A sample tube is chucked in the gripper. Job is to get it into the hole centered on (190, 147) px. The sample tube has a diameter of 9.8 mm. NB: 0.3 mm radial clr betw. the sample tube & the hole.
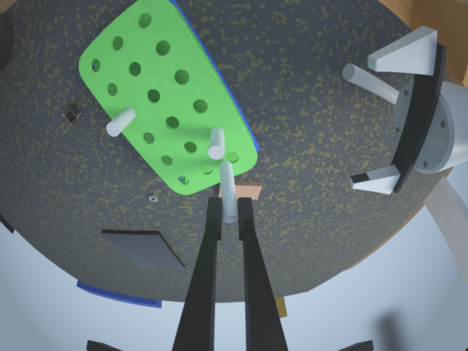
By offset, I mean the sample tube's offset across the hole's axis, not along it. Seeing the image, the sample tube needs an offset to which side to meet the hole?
The left
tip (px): [225, 164]

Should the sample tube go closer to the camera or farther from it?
Closer

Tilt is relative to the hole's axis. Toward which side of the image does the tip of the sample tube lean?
Left

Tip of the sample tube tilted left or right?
Left
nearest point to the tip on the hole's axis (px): [189, 150]
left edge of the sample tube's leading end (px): [219, 164]
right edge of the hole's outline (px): [196, 148]
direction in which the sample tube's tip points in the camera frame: [-0.09, -0.74, 0.66]
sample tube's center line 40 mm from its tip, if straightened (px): [226, 203]
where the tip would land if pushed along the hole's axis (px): [225, 161]
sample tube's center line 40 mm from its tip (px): [230, 210]
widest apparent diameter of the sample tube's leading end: 11 px
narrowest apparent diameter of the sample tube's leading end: 8 px

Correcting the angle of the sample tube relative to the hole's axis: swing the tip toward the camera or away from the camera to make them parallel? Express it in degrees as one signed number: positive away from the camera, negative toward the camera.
10

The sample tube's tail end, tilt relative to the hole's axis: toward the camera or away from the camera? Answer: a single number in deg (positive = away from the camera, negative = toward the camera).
10
